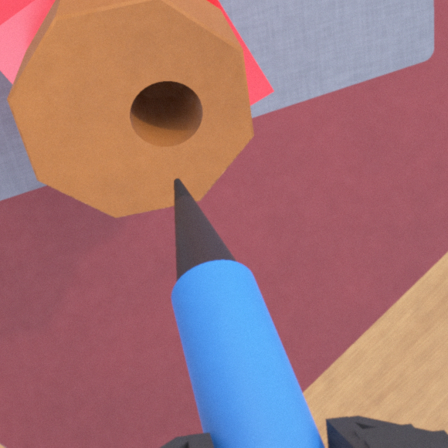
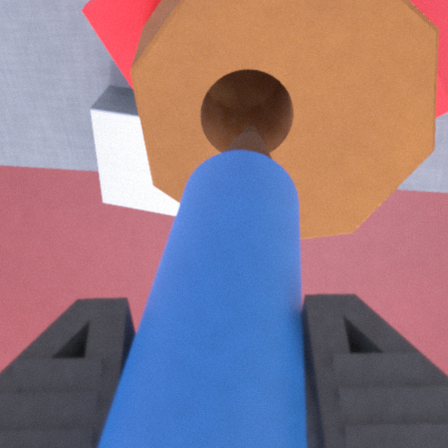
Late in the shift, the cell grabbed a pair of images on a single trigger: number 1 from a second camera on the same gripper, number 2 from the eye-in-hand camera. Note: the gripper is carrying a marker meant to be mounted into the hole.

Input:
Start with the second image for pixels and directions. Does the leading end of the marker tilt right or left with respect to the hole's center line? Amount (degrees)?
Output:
right, 4.9 degrees
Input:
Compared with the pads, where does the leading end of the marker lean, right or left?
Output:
right
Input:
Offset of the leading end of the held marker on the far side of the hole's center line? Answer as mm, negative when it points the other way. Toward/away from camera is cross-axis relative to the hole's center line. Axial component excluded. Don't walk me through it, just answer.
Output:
-6
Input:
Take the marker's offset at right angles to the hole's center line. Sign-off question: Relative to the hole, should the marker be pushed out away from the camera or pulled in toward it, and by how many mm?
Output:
Out away from the camera, 6 mm
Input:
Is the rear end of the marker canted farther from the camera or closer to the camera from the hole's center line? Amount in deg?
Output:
closer, 4.8 degrees
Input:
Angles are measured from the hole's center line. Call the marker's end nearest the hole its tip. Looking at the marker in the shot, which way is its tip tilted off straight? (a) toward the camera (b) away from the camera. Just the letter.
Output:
b
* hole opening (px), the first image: (166, 114)
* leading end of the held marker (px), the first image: (177, 181)
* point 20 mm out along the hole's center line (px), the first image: (172, 150)
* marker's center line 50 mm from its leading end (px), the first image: (232, 351)
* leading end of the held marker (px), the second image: (251, 129)
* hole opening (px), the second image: (246, 115)
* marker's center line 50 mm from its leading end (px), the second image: (233, 249)
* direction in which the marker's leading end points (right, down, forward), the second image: [0.09, -0.49, 0.87]
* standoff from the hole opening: 24 mm
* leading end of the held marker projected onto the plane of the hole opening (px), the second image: (245, 87)
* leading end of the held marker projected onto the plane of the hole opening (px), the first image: (169, 134)
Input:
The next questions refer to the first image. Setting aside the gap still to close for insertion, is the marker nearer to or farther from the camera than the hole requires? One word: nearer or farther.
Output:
farther
